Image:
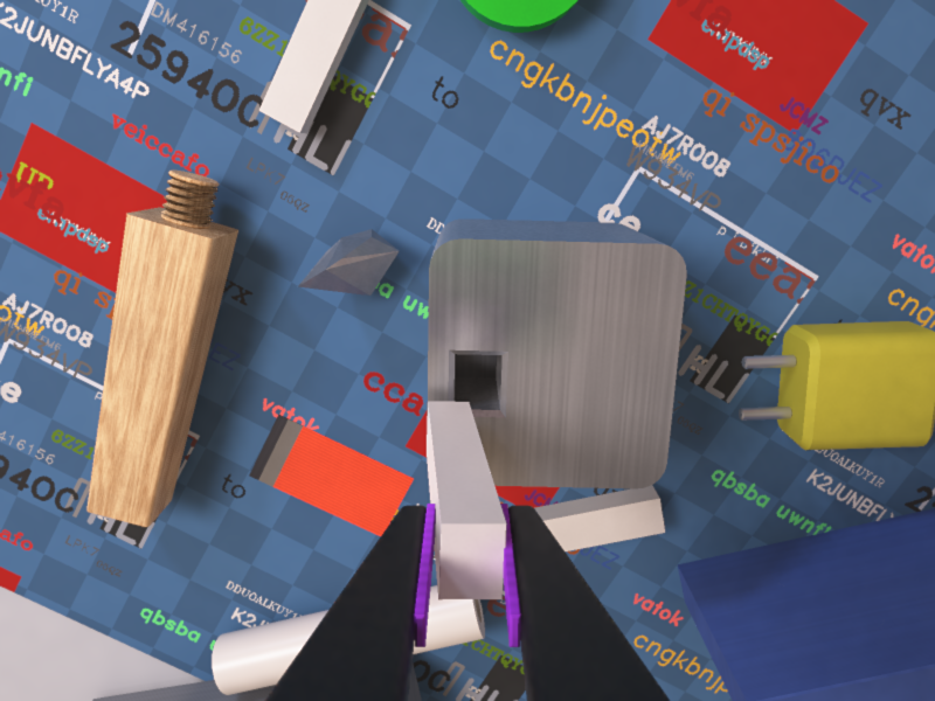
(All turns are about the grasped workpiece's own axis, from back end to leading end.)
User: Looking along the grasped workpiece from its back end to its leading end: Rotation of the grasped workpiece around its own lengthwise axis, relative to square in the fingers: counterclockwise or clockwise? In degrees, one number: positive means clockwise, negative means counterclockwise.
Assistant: +2
